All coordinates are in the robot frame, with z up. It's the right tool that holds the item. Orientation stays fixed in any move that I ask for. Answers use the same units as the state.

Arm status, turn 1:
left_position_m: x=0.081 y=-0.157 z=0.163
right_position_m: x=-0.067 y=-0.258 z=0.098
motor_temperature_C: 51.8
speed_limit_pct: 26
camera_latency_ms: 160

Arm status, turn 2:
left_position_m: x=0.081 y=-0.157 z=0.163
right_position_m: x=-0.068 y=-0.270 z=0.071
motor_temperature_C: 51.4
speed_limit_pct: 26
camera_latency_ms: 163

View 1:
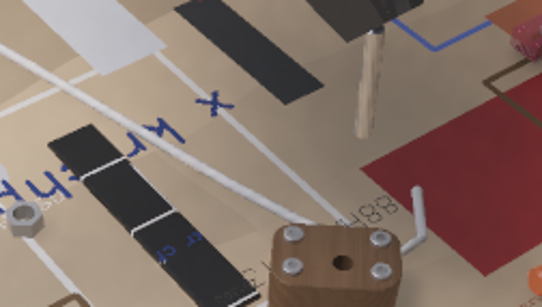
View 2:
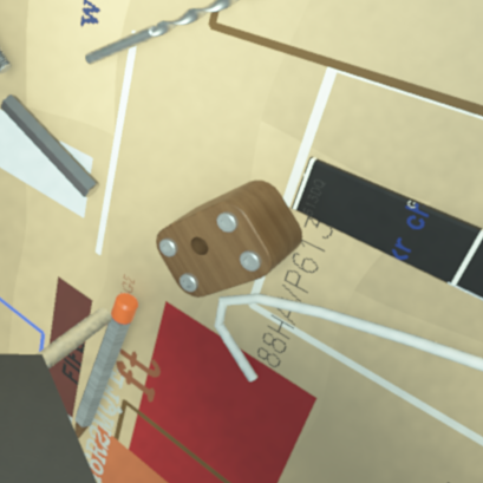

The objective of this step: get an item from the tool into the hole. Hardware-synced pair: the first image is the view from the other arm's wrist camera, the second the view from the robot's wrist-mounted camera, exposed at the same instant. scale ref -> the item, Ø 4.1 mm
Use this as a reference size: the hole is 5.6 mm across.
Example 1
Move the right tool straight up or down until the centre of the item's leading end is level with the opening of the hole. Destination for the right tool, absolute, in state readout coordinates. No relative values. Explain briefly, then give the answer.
Now at x=-0.068 y=-0.270 z=0.071
Move by x=0.000 y=0.000 z=-0.042
x: -0.068 + 0.000 = -0.068
y: -0.270 + 0.000 = -0.270
z: 0.071 - 0.042 = 0.029
Answer: x=-0.068 y=-0.270 z=0.029
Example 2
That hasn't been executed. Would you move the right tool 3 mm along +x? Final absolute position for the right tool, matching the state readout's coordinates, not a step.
x=-0.065 y=-0.270 z=0.071
